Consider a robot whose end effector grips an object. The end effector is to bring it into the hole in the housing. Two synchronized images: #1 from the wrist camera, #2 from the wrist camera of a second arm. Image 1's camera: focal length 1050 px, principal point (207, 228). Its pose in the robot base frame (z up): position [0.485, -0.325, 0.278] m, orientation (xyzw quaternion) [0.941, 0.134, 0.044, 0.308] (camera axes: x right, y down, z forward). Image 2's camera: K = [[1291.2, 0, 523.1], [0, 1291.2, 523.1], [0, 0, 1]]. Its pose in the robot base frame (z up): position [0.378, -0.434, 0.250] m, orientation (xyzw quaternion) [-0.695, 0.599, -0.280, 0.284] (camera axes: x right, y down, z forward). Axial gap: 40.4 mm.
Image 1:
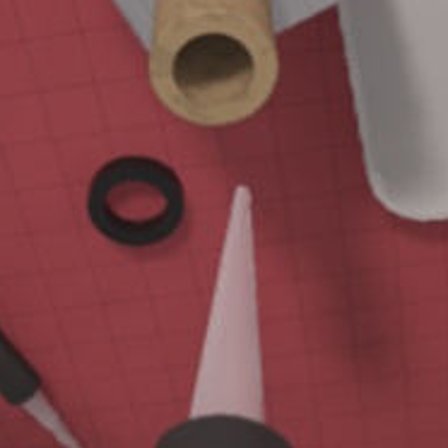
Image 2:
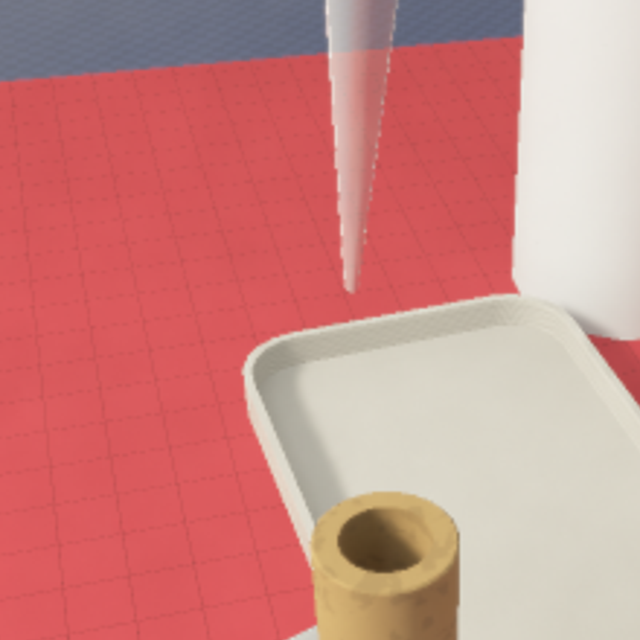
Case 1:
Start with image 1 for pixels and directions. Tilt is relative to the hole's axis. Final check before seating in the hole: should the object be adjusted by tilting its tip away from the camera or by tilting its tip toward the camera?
It should be adjusted by tilting its tip 3.6° away from the camera.
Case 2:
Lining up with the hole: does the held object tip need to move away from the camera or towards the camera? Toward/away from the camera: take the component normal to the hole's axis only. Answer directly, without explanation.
Away
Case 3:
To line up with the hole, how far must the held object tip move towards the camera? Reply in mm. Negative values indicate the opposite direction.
-3
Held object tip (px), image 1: (242, 191)
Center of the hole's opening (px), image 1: (213, 70)
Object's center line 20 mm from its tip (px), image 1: (235, 294)
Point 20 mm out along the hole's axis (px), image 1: (214, 132)
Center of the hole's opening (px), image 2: (385, 539)
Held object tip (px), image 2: (351, 287)
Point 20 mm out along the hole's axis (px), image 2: (382, 431)
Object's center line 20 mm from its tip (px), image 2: (356, 144)
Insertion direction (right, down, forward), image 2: [-0.05, 0.73, 0.68]
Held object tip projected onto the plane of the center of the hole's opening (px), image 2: (362, 523)
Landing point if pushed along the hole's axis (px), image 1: (235, 54)
